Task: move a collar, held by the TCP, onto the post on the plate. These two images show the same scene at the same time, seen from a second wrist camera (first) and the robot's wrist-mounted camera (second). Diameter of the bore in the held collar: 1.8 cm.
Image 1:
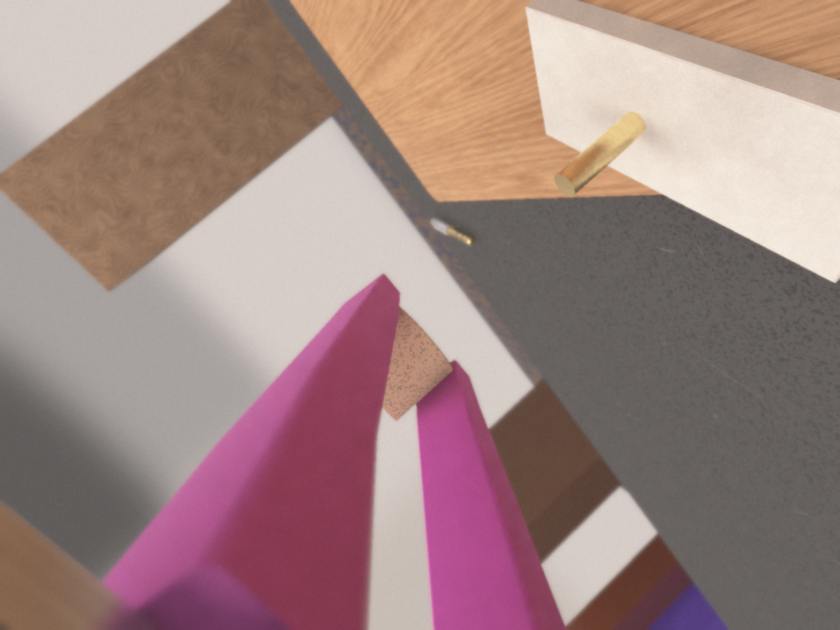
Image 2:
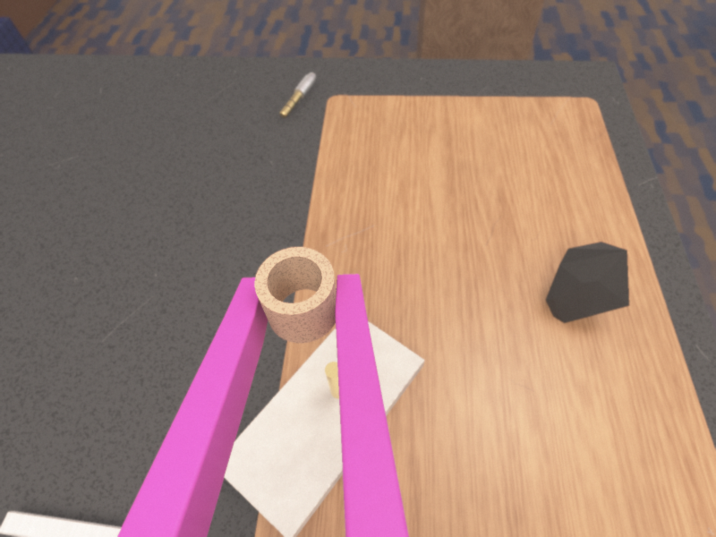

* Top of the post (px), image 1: (564, 185)
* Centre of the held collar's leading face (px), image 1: (423, 336)
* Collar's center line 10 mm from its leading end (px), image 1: (396, 359)
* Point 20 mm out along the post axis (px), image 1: (516, 228)
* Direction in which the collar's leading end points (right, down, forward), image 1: [0.75, -0.66, 0.12]
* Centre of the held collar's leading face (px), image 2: (303, 310)
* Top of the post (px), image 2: (333, 369)
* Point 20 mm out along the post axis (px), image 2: (329, 352)
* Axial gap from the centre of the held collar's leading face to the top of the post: 62 mm
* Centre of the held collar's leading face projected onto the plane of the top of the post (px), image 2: (321, 372)
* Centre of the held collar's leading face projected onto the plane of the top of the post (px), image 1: (576, 199)

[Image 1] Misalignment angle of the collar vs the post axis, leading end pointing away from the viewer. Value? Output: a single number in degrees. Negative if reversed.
0

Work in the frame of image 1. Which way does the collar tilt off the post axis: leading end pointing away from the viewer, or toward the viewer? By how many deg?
0°

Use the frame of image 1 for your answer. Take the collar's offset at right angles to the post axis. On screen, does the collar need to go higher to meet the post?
Yes

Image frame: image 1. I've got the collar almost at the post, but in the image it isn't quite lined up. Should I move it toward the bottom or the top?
top
